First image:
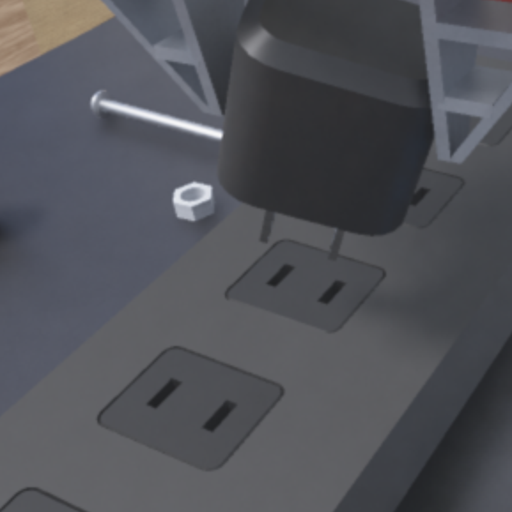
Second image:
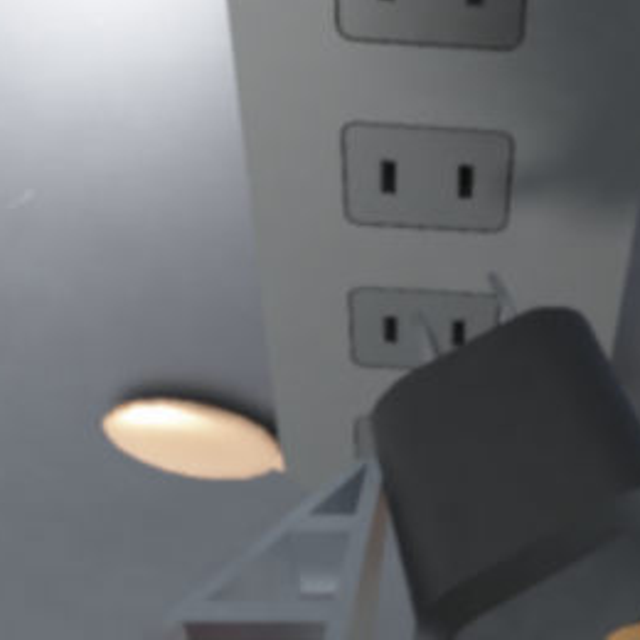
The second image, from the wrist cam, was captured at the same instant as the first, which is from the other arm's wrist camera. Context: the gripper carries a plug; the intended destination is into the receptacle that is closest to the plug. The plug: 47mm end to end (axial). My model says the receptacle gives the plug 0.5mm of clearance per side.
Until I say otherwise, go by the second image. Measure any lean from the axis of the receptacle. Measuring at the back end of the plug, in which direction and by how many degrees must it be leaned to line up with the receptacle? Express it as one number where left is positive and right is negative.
+20°
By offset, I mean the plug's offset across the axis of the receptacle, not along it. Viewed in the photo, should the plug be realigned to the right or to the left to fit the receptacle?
Left
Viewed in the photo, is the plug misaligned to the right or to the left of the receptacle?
Right
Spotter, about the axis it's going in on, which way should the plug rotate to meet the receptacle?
Clockwise
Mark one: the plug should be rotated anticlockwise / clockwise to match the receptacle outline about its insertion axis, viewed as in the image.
clockwise
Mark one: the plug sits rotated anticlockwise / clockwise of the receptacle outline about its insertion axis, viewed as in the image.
anticlockwise
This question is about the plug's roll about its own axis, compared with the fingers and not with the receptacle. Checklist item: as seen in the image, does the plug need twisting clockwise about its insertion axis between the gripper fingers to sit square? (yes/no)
Yes
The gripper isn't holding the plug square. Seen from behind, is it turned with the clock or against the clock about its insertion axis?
It's turned against the clock.
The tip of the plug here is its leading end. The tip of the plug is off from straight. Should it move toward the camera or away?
toward
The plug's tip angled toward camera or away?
away
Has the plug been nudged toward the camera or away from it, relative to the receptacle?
Away from it
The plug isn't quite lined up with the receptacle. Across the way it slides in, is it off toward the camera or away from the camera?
away
